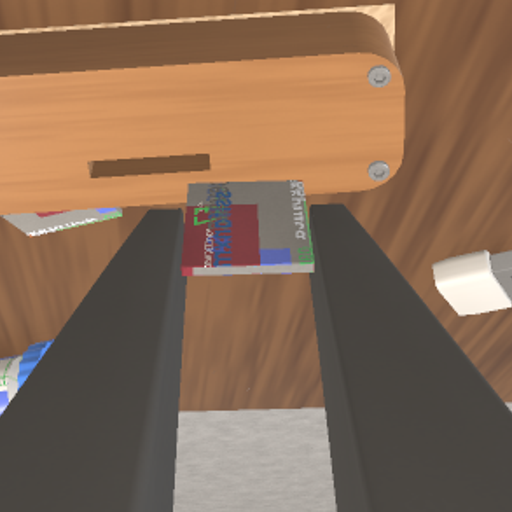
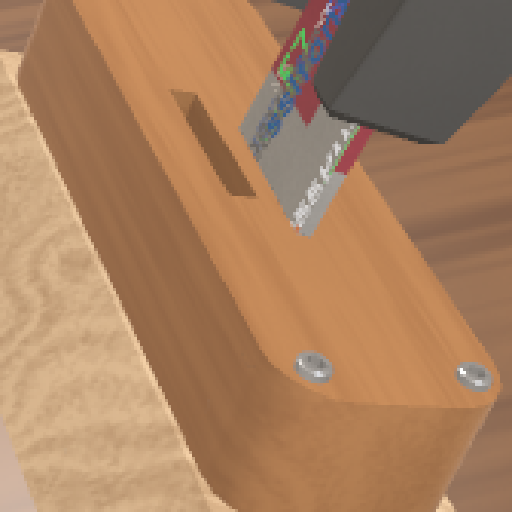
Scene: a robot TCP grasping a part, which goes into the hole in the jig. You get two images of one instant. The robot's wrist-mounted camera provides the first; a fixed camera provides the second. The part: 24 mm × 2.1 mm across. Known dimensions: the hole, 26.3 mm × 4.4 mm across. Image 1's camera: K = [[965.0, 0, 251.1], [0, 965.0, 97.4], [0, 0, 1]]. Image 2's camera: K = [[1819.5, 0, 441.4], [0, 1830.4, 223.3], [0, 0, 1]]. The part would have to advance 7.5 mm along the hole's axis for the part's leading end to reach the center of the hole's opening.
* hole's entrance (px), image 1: (149, 165)
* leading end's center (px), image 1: (245, 185)
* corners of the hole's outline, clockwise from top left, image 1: (87, 161), (209, 153), (210, 170), (90, 178)
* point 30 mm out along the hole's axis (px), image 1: (139, 254)
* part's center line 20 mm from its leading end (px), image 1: (246, 235)
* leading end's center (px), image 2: (272, 181)
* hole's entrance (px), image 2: (211, 142)
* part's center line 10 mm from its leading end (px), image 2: (308, 118)
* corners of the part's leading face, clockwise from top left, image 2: (237, 129), (250, 133), (309, 238), (295, 234)
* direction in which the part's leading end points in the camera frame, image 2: [-0.49, 0.79, 0.37]
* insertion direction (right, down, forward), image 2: [-0.40, 0.80, 0.44]
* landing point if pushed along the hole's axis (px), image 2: (252, 228)
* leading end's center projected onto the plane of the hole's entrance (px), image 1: (244, 165)
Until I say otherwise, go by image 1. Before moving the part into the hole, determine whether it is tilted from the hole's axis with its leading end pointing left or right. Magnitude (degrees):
1° right
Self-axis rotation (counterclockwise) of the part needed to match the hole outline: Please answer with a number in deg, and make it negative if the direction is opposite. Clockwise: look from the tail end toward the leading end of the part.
2
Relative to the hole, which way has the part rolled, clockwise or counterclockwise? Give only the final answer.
clockwise
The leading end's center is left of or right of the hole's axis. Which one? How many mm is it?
20.7 mm right
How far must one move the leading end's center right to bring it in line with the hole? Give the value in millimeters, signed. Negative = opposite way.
-20.7
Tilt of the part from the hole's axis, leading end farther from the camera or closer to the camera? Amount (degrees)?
7° farther
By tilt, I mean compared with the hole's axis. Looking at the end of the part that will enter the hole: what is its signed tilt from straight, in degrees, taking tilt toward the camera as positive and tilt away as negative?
-7°
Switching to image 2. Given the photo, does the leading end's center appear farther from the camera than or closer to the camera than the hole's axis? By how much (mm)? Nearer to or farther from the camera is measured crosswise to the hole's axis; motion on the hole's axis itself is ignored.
18.4 mm closer
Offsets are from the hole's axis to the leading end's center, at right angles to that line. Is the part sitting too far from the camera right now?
No
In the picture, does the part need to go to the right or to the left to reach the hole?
It needs to go to the left.
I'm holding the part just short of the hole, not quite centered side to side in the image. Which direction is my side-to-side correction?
Leftward.
